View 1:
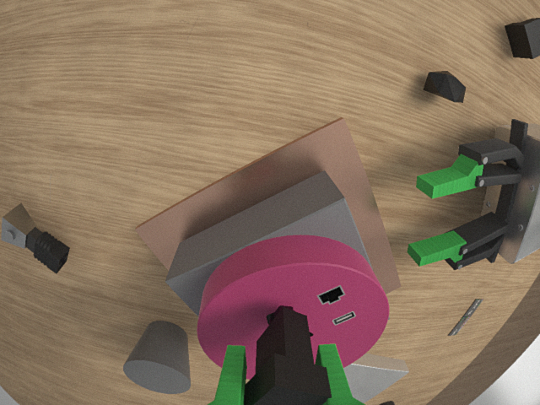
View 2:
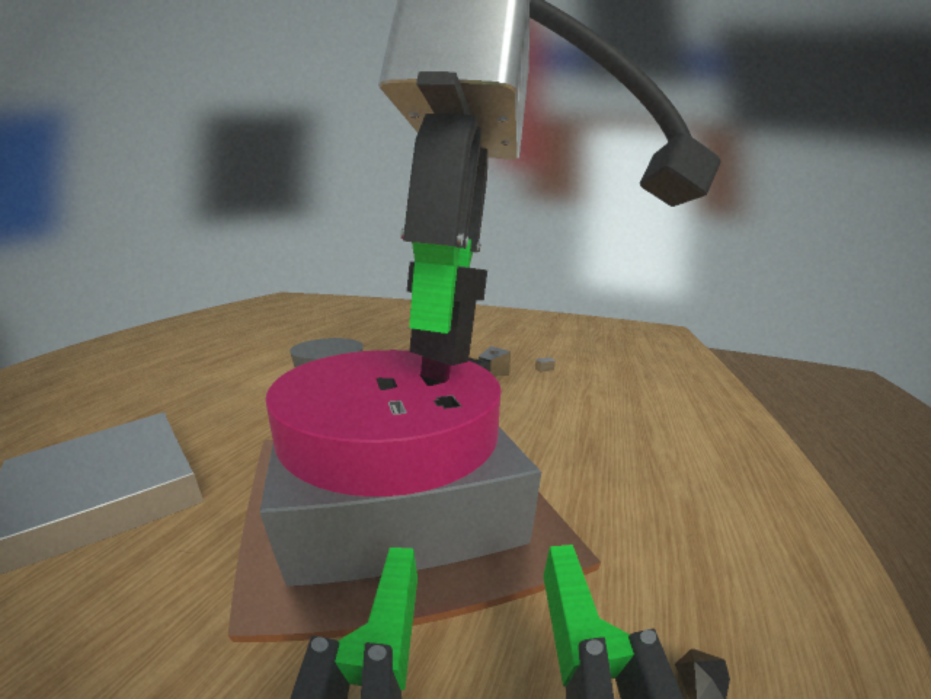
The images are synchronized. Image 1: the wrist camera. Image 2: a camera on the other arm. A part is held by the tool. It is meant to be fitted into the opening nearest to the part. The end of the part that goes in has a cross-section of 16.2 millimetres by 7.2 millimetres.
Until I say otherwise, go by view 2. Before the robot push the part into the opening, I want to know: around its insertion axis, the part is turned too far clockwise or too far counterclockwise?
Too far counterclockwise
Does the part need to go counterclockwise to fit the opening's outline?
No
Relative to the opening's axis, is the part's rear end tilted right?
yes
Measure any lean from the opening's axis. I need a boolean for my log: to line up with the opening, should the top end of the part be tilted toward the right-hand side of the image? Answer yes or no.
no
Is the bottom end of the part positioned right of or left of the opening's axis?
right
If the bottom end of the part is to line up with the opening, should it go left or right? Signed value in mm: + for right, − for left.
-2
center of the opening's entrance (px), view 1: (280, 316)
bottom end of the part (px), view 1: (280, 314)
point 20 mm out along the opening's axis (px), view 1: (284, 345)
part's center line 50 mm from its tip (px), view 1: (283, 394)
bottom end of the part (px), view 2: (436, 378)
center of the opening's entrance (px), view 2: (431, 379)
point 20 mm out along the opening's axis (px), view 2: (431, 341)
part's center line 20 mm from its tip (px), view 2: (440, 340)
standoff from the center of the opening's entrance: 1 mm
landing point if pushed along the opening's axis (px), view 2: (436, 379)
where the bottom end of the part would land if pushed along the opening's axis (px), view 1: (280, 313)
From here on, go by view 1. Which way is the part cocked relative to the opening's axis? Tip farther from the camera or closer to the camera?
farther
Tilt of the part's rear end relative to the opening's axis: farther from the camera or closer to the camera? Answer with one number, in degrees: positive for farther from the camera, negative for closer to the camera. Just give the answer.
-5
